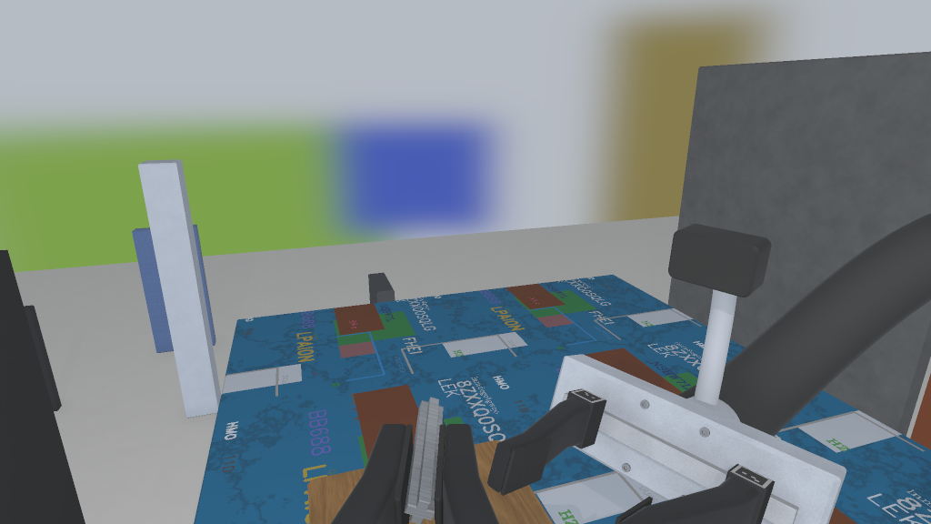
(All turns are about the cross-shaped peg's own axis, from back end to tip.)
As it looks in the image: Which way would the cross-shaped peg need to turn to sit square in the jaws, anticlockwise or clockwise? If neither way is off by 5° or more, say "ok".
Anticlockwise
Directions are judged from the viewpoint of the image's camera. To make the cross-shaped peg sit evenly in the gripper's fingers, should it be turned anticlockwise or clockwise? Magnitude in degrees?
Anticlockwise, 20°
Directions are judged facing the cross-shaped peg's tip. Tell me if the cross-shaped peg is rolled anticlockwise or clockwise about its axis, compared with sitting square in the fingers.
Anticlockwise
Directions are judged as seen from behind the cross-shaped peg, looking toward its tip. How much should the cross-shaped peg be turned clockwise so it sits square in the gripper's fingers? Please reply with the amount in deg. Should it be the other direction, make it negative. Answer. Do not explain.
-20
